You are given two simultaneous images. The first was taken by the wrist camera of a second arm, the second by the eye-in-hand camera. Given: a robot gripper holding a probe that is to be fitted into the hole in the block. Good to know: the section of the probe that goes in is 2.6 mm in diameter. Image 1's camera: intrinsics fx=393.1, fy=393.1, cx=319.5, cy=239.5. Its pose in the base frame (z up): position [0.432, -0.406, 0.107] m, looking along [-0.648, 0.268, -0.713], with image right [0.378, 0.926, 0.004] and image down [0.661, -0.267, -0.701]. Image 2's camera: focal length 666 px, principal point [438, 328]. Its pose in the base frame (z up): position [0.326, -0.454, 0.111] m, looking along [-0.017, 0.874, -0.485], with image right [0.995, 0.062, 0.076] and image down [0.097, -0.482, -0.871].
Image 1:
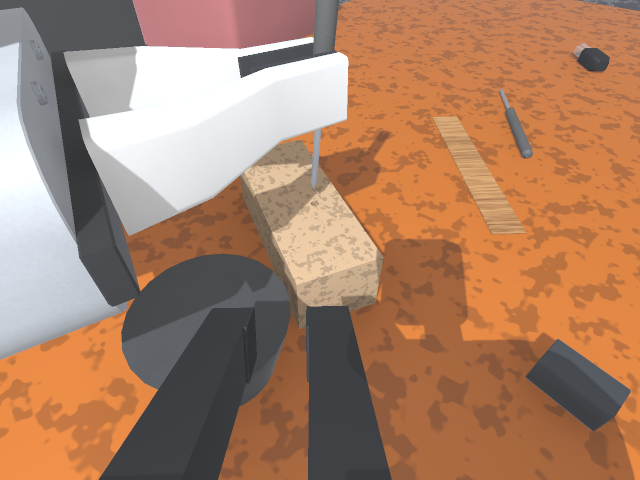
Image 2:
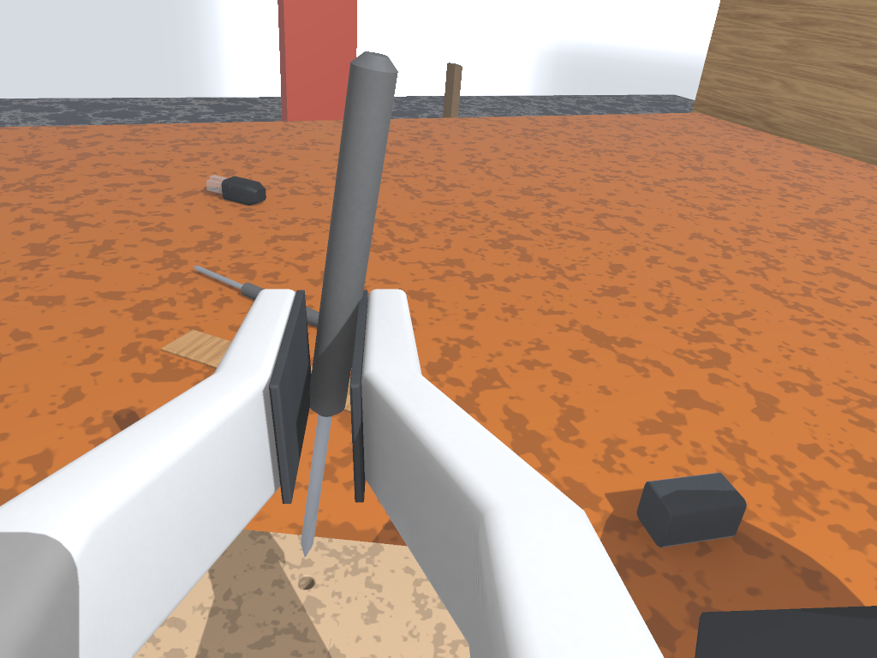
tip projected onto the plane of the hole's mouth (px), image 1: [313, 203]
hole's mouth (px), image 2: [306, 582]
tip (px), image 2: [305, 556]
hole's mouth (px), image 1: [315, 203]
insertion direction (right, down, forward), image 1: [0.00, 0.70, 0.71]
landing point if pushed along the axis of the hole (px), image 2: [306, 585]

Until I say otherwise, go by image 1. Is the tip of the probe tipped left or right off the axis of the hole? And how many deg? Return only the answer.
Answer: left, 4°

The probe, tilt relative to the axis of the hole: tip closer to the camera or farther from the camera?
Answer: farther
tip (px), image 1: [313, 188]

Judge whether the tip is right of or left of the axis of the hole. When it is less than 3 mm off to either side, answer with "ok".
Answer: ok

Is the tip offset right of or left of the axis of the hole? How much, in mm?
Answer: left, 0.7 mm
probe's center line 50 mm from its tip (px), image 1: [321, 85]
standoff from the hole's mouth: 9.1 mm
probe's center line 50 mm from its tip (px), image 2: [332, 360]
